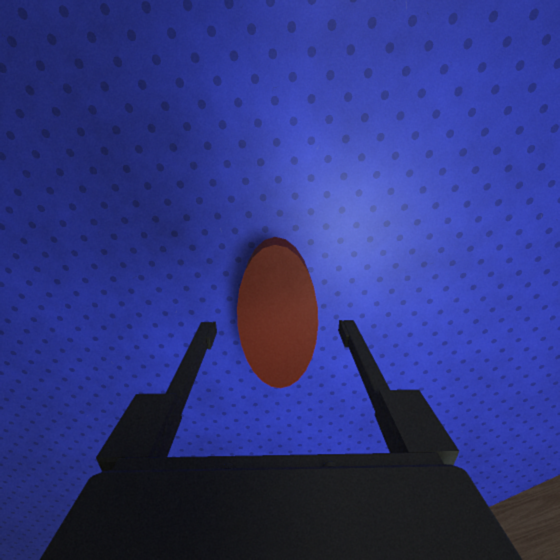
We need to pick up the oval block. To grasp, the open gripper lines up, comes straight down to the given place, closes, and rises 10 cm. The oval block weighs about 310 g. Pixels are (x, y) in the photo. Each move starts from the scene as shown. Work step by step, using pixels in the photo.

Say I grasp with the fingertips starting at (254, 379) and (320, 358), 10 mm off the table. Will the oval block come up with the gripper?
Way in: clear.
The fingers overlap it by 20 mm from their tips.
They meet a corner or a slope.
That's too steep for friction to hold.
Answer: No.

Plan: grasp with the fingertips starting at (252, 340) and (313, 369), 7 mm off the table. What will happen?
Way in: a finger hits the oval block at (251, 350).
Answer: A finger hits the oval block on the way in.

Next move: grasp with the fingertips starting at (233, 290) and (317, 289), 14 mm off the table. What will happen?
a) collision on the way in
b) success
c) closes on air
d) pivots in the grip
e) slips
Way in: clear.
The fingers overlap it by 17 mm from their tips.
Width at the pads: 77 mm
Once gripped, the pads press on it about 10° from head-on.
Weight: about 310 g
Center of mass: (278, 318), 33 mm horizontally from the middle of where it's gripped
The pads can hold that.
Answer: b

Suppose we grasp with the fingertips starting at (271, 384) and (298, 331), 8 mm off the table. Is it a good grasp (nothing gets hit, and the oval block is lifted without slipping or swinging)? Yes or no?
Way in: a finger hits the oval block at (304, 343).
Answer: No

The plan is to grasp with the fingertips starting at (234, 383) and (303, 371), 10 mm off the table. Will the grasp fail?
Way in: clear.
The fingers overlap it by 20 mm from their tips.
They only catch its edge, so the first finger pushes it aside.
Answer: Yes
